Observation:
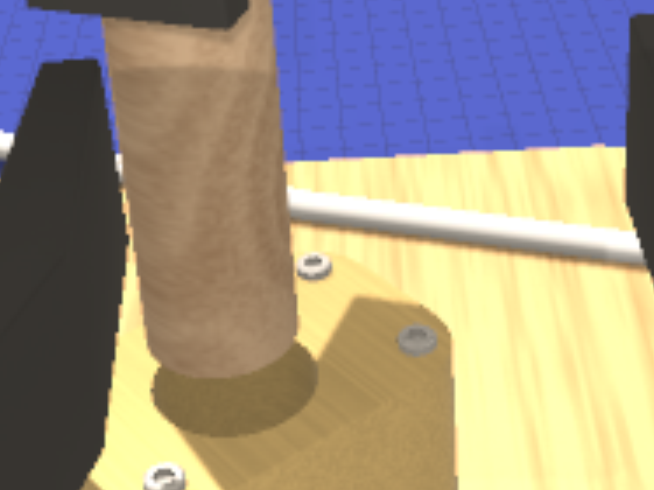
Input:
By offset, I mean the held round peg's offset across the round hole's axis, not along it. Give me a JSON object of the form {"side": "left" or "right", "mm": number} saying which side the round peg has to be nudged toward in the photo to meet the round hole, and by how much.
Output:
{"side": "right", "mm": 0.8}
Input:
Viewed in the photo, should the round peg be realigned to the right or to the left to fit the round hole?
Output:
Right
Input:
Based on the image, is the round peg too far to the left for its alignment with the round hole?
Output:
Yes
